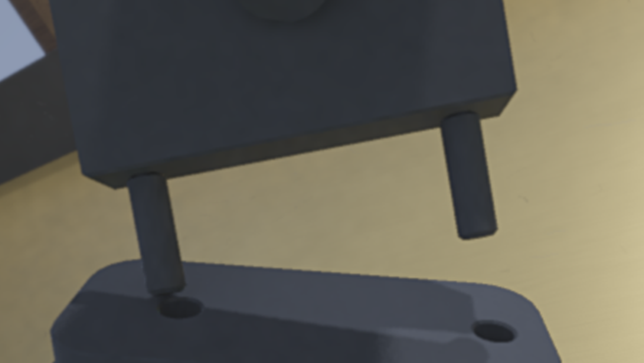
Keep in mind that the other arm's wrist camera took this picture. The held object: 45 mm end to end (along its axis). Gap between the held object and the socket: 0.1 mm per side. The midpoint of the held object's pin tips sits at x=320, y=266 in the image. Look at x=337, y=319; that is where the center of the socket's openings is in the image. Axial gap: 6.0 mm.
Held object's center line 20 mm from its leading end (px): x=293, y=112
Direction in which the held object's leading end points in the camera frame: [0.17, 0.98, 0.04]
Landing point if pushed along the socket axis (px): x=318, y=307
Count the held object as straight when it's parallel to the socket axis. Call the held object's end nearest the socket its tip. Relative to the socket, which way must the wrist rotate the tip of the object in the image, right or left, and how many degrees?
Left, 14 degrees
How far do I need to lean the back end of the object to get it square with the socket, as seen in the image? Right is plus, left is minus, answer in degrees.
14°
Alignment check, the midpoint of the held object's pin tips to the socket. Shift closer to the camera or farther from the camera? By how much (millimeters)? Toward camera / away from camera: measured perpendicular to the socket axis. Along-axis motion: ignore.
3 mm closer
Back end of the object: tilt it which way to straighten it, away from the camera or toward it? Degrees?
Toward the camera, 28°
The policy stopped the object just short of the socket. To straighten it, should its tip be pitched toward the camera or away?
Its tip should be pitched away from the camera.
